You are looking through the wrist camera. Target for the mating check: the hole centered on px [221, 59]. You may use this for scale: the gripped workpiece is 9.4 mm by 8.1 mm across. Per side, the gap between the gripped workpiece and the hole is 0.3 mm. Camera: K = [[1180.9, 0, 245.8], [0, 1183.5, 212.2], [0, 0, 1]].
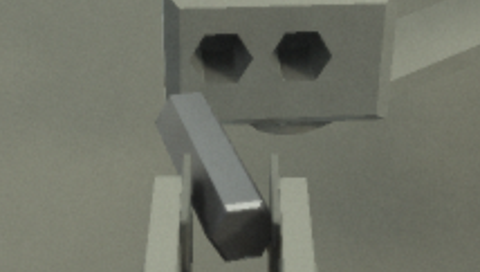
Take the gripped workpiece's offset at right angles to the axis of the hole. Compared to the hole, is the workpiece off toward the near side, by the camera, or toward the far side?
Toward the far side, 2 mm.

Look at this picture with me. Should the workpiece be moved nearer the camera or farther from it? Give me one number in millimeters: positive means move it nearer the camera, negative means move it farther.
+2 mm

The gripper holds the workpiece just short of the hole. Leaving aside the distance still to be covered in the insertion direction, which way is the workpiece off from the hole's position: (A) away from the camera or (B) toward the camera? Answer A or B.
A

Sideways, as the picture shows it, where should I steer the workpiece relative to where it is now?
Further right

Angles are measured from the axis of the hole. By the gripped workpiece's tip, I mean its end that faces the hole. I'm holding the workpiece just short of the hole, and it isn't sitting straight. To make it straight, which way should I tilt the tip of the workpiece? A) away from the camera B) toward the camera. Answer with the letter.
B

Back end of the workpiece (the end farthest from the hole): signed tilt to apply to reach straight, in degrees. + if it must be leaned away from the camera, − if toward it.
5°

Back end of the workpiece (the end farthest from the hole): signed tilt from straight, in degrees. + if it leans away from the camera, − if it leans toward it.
-5°

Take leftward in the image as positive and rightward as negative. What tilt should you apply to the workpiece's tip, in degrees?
-10°

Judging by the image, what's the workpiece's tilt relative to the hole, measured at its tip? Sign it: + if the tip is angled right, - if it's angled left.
-10°

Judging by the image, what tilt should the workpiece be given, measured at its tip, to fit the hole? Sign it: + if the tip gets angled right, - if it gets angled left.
10°
